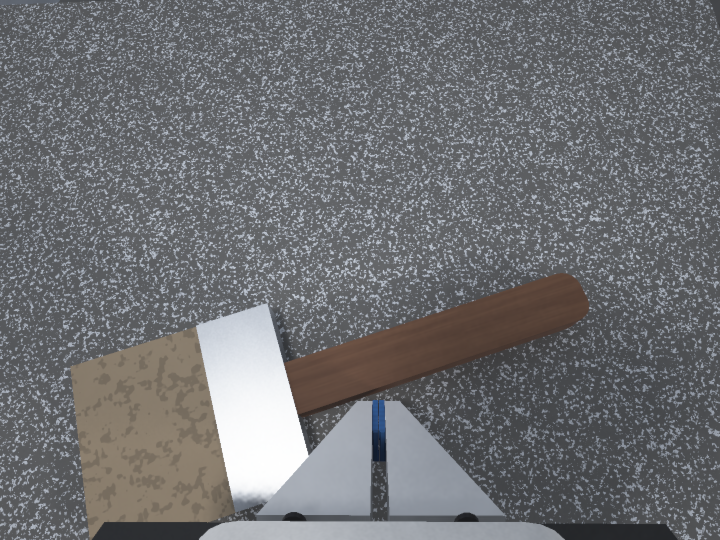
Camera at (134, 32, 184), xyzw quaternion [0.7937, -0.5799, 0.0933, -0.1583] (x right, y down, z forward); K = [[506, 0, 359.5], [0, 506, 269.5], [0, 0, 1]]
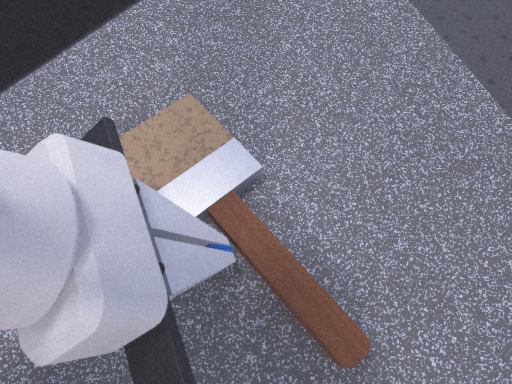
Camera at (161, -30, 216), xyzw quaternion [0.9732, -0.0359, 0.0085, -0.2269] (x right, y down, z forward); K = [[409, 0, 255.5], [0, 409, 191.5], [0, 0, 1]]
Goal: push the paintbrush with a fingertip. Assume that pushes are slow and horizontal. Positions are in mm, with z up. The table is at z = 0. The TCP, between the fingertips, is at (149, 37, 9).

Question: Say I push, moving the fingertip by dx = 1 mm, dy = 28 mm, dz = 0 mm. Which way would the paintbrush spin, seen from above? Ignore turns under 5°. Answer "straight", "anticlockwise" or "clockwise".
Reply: anticlockwise
